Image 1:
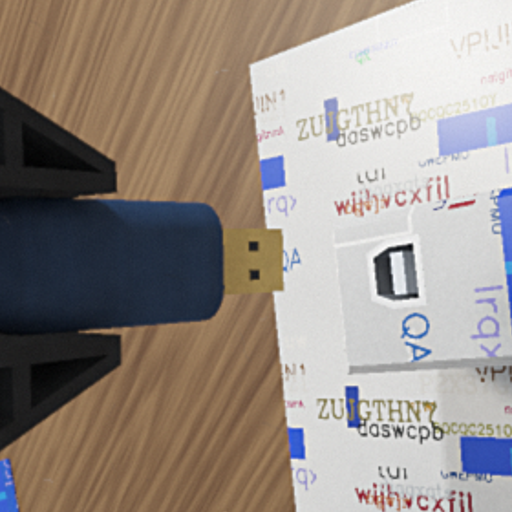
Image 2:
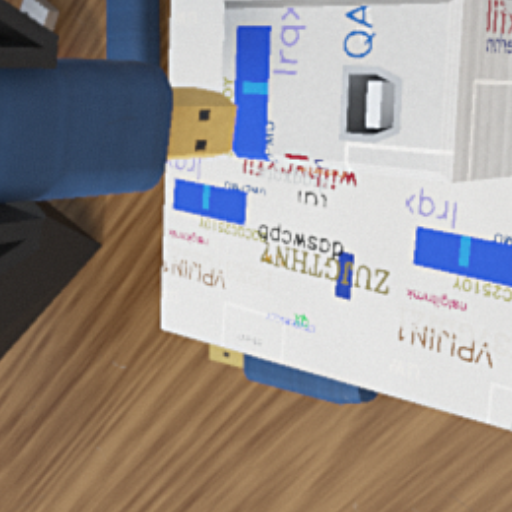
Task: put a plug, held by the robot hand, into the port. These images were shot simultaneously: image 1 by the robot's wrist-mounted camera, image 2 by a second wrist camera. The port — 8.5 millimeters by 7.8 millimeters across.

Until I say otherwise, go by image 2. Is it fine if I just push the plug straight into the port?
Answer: Not yet. Roll the plug 6.5° counterclockwise, as seen from its rear end. Move the plug 2.2 mm up in the image and 1.6 mm closer to the camera. Then guide it straight in.
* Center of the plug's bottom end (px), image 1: (263, 260)
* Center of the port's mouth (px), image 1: (395, 273)
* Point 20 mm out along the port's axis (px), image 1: (310, 277)
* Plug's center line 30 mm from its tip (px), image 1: (75, 264)
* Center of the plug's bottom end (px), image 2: (213, 123)
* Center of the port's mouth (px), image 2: (370, 104)
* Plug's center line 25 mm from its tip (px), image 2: (49, 127)
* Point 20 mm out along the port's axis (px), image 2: (279, 105)
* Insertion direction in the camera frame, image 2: [0.72, -0.05, 0.69]
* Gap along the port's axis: 30.7 mm
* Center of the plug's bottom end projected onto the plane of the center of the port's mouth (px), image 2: (361, 120)
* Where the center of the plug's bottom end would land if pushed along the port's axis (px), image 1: (401, 257)
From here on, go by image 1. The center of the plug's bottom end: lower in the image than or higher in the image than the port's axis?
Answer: Higher
